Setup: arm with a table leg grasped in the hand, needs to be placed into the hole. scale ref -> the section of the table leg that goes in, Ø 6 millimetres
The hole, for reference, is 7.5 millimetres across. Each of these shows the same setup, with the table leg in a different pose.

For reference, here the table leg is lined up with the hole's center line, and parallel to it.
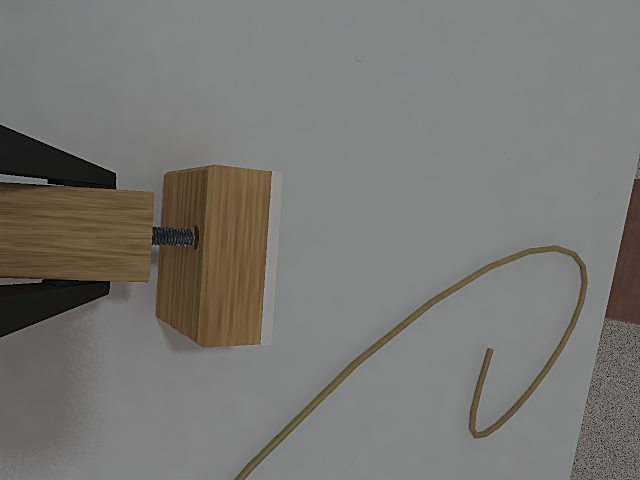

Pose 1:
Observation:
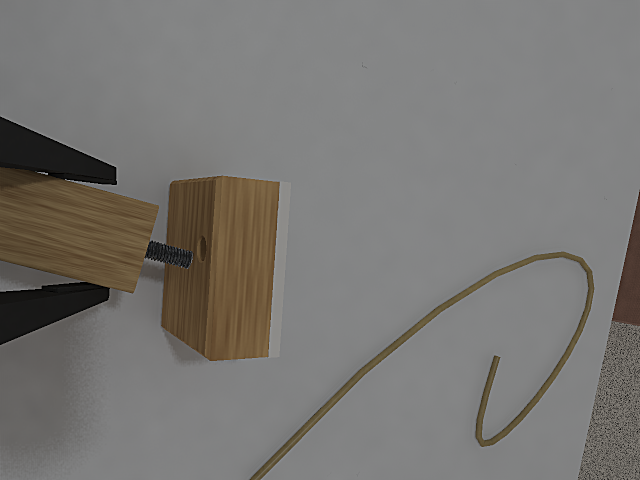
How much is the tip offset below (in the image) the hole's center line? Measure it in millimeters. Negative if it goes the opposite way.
4
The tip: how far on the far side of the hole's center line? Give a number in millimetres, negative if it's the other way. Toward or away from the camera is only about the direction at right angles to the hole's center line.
2
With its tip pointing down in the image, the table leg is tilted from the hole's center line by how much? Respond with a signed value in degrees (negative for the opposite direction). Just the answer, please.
13
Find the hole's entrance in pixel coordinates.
[201, 249]
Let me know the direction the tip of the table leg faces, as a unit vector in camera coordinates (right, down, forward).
[0.85, 0.27, 0.45]
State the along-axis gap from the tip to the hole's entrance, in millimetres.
3 mm

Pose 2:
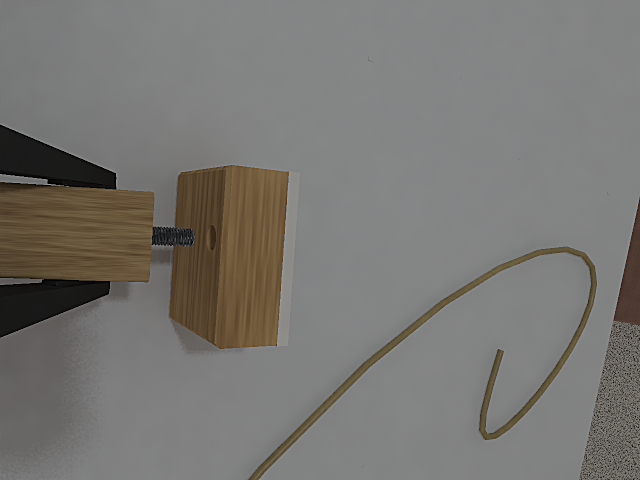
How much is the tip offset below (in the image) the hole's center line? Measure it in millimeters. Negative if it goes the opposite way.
0
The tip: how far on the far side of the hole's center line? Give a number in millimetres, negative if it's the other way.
4
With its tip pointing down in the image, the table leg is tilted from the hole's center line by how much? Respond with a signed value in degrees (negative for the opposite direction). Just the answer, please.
0
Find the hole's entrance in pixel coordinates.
[211, 238]
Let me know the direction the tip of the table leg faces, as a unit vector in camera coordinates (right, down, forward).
[0.85, 0.04, 0.52]
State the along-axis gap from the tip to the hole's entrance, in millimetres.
5 mm

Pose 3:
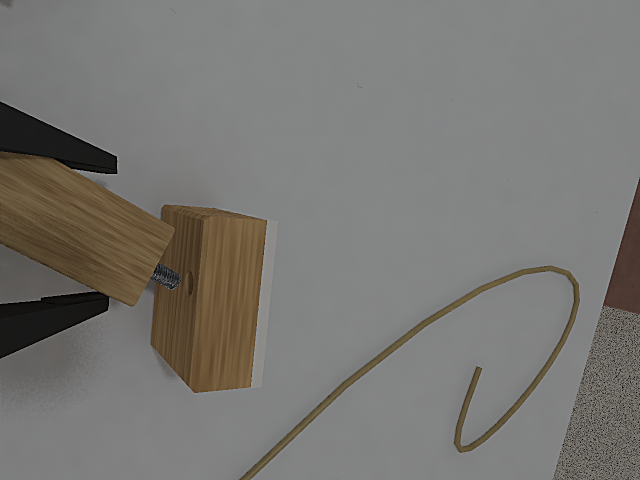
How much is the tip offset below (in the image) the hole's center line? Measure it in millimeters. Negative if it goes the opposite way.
-1
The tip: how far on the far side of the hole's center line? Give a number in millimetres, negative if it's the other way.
3
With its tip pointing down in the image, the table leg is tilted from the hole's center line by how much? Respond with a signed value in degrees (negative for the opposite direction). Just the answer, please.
24
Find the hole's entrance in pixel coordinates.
[189, 283]
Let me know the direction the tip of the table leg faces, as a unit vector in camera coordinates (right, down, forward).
[0.59, 0.45, 0.66]
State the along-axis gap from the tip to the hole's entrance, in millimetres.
4 mm

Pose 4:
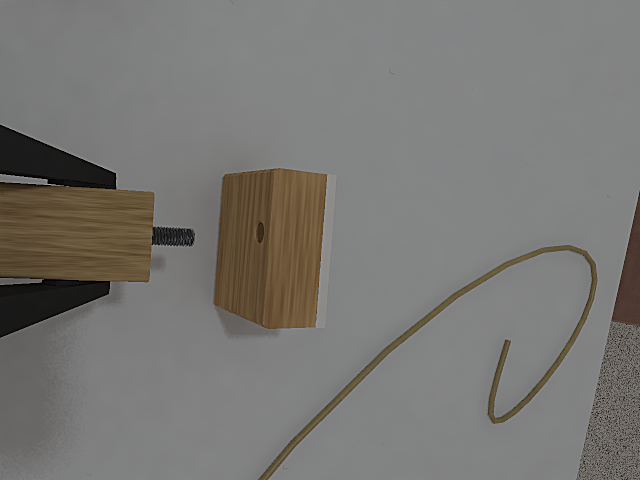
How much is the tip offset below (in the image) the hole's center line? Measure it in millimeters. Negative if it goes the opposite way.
3
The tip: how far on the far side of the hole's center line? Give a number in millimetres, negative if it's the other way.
-11
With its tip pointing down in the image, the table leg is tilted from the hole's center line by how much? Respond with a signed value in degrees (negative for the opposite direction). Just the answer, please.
0
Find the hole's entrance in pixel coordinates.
[258, 232]
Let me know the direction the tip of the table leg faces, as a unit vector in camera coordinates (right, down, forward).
[0.85, 0.04, 0.52]
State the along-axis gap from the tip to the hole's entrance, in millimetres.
28 mm

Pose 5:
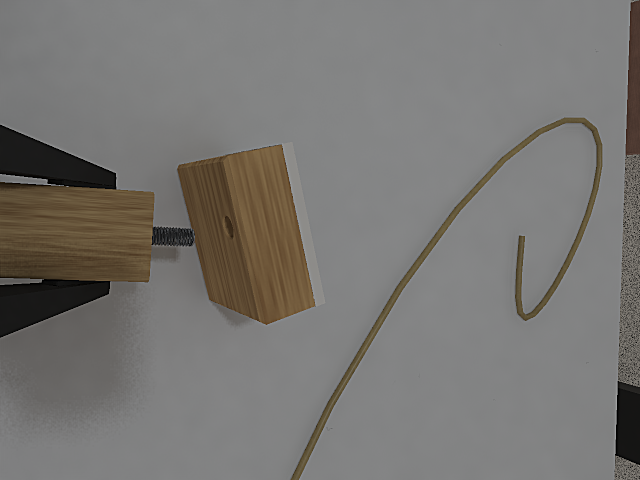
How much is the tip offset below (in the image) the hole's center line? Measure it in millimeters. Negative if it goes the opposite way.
0
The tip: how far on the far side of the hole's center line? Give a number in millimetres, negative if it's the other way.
-1
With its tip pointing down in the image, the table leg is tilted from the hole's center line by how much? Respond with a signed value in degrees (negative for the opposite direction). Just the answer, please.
18
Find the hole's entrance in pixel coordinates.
[227, 227]
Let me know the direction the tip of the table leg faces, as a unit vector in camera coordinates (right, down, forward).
[0.85, 0.04, 0.52]
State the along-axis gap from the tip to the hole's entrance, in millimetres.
13 mm

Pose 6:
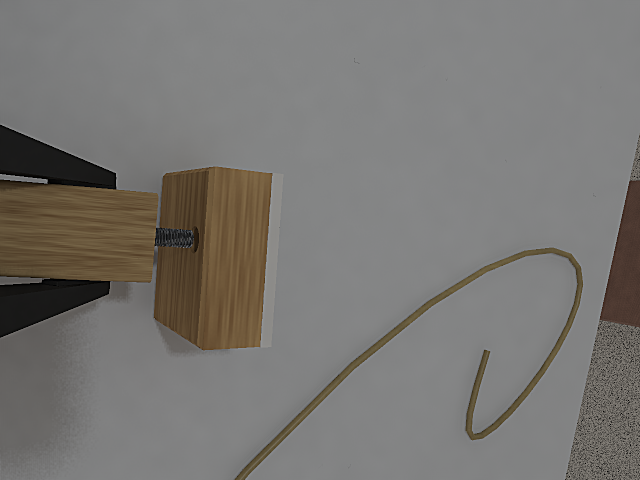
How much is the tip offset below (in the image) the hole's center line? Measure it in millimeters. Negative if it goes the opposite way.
0
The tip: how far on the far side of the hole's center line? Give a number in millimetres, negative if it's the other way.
3
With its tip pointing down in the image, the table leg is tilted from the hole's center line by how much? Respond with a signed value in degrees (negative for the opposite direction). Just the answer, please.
1
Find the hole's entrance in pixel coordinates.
[194, 239]
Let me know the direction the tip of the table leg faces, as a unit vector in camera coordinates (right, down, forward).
[0.81, 0.06, 0.58]
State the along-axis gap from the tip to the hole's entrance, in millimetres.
0 mm

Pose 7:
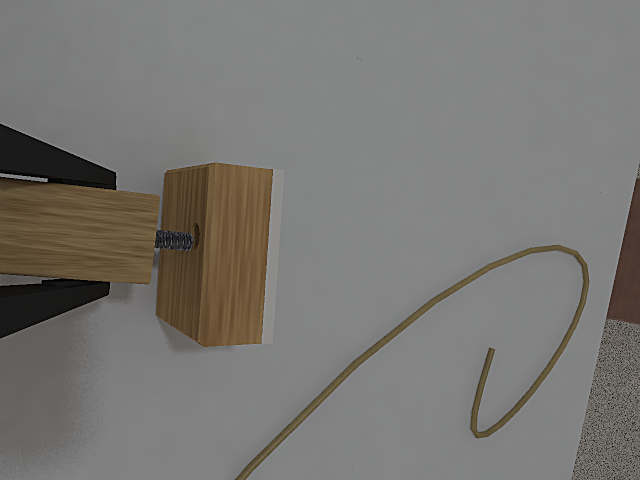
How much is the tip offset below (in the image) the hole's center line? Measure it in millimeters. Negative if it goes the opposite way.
2
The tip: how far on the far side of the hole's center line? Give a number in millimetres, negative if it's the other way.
3
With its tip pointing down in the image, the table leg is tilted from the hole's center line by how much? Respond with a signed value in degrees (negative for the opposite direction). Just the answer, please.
3
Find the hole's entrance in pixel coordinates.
[195, 236]
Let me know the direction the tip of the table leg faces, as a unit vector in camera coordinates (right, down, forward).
[0.80, 0.09, 0.59]
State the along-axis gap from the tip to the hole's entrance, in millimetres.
0 mm
